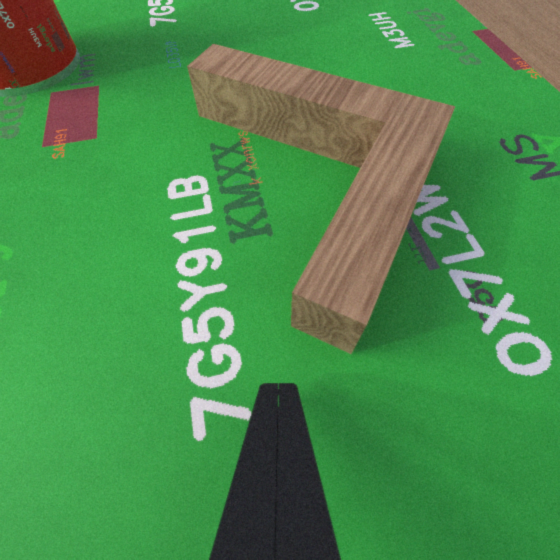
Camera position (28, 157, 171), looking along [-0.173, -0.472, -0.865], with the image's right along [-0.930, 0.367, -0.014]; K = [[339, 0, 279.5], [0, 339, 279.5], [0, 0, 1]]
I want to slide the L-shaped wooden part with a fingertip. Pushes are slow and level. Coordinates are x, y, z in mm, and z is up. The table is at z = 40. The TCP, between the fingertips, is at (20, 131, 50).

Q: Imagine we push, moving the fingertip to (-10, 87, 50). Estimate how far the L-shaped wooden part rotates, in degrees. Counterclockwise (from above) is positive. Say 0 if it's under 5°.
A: 0
